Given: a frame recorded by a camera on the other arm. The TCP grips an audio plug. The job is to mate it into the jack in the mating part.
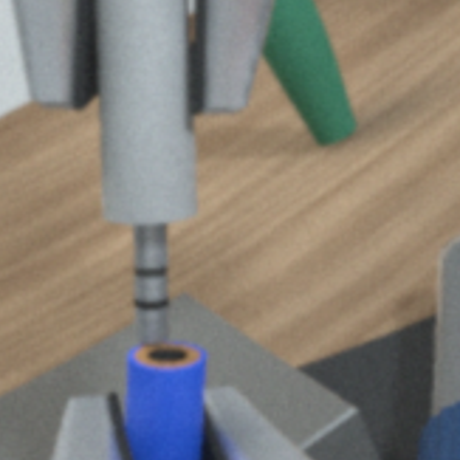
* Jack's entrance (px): [167, 355]
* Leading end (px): [151, 342]
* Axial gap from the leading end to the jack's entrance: 0.2 mm
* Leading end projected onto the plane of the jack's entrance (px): [151, 344]
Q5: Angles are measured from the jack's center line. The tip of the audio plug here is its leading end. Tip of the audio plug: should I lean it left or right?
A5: Left.
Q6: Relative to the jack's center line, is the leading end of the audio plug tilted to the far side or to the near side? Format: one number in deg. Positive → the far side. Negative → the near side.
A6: -2
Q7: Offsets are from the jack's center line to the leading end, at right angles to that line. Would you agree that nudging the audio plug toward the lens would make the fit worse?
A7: No
